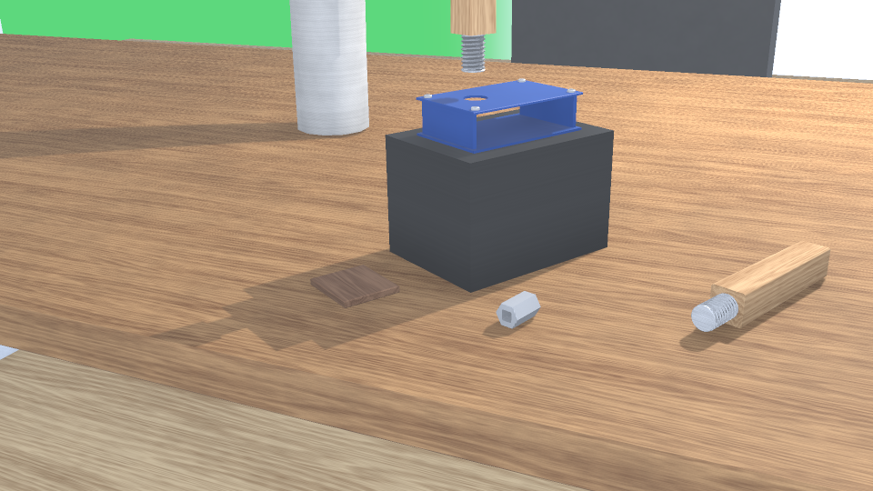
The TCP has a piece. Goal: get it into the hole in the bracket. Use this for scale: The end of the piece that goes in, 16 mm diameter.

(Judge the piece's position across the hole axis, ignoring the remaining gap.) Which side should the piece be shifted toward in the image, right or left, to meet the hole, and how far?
Right, 1 mm
